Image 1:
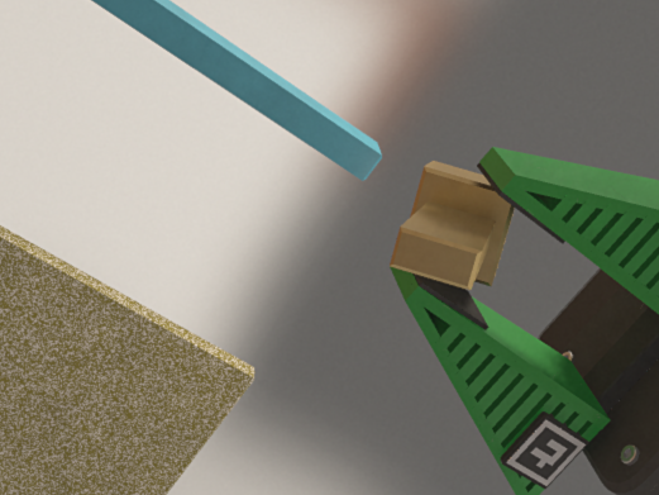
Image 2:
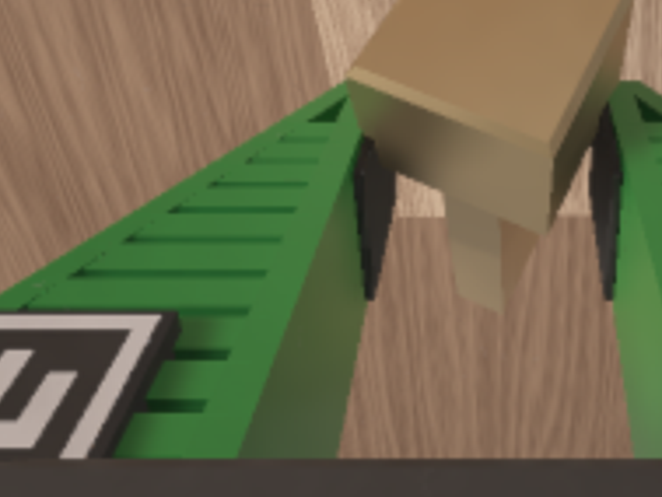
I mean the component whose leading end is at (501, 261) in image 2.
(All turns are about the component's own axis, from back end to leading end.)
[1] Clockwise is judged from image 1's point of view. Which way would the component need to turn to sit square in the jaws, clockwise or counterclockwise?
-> clockwise
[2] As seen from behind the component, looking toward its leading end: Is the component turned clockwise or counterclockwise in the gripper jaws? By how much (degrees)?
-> 24.9° clockwise
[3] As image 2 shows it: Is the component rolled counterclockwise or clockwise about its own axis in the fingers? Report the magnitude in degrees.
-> 24.9° clockwise
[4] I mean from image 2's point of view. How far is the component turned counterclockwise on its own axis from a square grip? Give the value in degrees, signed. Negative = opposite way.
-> -24.9
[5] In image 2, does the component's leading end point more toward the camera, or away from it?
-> away
